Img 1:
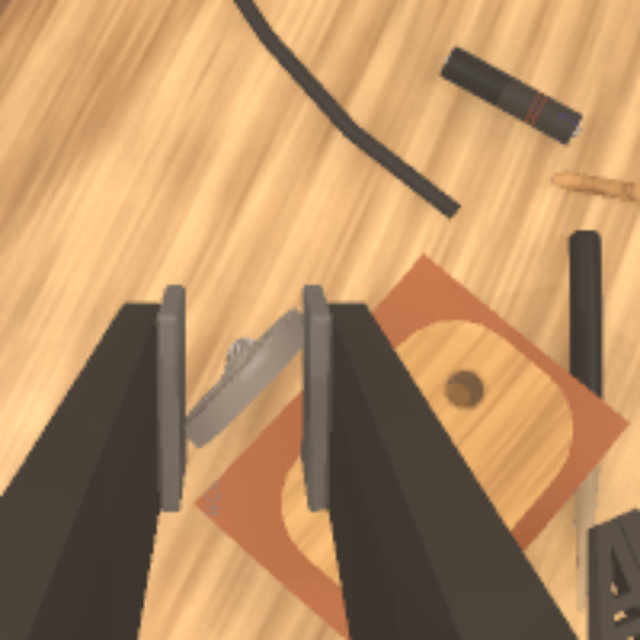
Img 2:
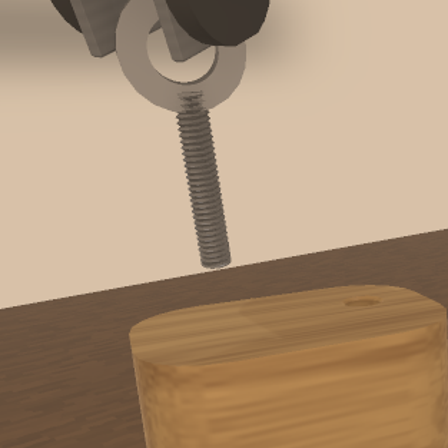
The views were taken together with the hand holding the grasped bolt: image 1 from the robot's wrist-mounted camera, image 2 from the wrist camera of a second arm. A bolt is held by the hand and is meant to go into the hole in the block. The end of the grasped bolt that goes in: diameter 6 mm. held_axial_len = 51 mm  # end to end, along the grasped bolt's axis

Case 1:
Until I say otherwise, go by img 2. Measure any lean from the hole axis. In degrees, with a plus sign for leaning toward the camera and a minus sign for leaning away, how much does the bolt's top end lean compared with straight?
+12°
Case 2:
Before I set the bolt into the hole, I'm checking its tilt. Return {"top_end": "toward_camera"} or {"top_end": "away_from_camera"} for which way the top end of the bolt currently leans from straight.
{"top_end": "toward_camera"}
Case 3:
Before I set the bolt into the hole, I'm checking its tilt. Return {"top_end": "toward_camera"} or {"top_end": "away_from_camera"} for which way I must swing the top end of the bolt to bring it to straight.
{"top_end": "away_from_camera"}
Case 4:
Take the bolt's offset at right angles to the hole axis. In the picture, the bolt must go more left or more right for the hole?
More right
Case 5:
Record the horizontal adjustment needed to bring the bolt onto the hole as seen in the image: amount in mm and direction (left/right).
25.6 mm right
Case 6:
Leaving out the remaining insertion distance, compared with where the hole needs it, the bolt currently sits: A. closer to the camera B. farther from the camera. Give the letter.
B
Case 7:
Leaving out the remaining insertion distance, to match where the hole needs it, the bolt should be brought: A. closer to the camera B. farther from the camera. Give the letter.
A
